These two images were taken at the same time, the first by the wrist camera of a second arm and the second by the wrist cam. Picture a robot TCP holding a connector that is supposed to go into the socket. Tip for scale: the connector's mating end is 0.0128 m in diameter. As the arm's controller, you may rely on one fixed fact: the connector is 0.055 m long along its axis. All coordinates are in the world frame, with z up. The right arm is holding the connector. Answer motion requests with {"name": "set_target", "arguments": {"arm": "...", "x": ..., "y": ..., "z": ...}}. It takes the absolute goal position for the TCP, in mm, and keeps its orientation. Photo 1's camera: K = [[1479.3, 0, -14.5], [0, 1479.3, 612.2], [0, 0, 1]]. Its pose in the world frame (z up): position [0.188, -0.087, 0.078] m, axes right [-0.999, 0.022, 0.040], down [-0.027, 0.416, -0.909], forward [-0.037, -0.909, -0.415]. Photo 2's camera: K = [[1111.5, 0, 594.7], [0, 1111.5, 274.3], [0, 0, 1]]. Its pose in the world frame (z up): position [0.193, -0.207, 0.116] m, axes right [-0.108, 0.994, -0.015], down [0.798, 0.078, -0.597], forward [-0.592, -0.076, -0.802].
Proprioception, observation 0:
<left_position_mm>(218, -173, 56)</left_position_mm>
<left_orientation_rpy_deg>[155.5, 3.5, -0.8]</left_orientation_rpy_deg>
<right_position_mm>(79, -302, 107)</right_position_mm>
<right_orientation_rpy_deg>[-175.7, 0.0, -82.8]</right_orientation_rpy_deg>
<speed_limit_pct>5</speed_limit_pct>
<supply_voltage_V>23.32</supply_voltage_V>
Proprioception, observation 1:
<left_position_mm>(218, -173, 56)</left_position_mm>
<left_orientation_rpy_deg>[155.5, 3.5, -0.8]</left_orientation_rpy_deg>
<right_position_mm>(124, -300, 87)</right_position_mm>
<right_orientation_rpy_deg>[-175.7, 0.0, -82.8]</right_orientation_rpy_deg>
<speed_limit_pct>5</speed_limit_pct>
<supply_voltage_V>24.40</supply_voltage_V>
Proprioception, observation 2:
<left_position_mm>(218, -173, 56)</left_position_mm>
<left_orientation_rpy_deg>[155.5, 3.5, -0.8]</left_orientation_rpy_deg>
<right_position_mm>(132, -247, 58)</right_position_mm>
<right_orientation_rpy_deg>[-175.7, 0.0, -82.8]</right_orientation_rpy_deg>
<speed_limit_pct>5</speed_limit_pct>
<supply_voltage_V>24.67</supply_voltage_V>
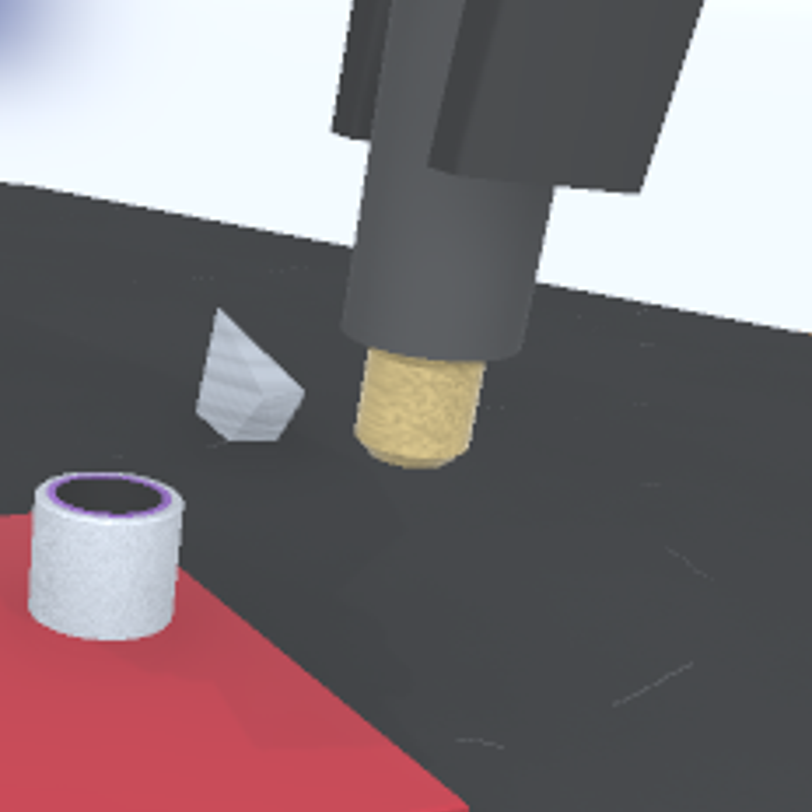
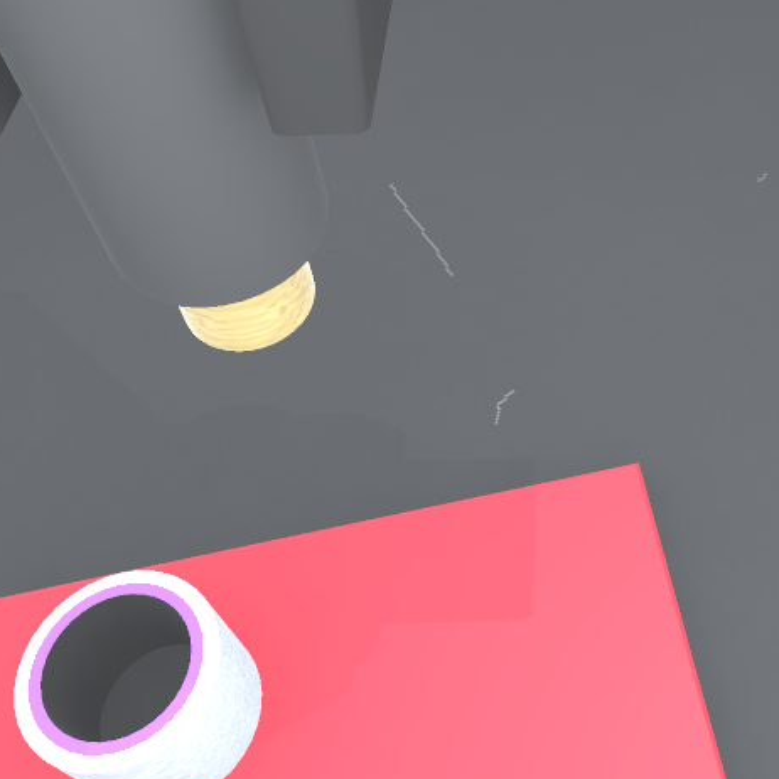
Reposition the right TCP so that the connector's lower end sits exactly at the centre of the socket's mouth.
{"name": "set_target", "arguments": {"arm": "right", "x": 166, "y": -252, "z": 50}}
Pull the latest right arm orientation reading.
[-175.7, 0.0, -82.8]
